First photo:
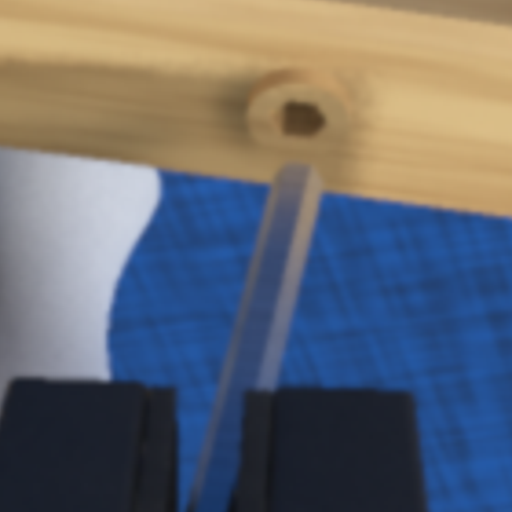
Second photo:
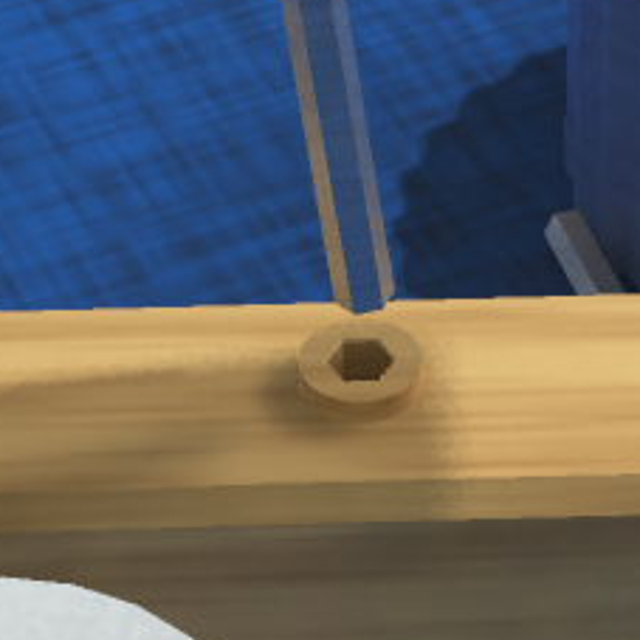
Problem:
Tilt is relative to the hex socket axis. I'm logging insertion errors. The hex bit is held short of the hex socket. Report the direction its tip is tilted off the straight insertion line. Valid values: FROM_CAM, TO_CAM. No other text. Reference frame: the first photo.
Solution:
FROM_CAM

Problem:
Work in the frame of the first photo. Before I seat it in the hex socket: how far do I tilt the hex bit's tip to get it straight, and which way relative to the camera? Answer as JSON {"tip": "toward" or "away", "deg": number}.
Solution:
{"tip": "toward", "deg": 5.5}

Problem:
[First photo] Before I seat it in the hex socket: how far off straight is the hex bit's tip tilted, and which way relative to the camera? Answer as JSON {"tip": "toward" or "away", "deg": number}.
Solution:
{"tip": "away", "deg": 5.5}

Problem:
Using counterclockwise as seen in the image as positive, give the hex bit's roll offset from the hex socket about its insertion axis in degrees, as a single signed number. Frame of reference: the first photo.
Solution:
7.4

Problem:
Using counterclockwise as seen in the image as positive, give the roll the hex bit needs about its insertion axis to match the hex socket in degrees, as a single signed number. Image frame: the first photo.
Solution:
-7.4

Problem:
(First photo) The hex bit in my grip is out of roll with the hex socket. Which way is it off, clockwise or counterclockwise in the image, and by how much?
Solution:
Counterclockwise, by 7.4°.

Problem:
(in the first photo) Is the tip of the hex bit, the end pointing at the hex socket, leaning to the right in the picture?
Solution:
Yes

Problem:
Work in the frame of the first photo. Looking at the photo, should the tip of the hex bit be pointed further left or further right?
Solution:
It should be pointed further left.

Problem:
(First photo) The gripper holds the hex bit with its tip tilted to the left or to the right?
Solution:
The tip is tilted to the right.
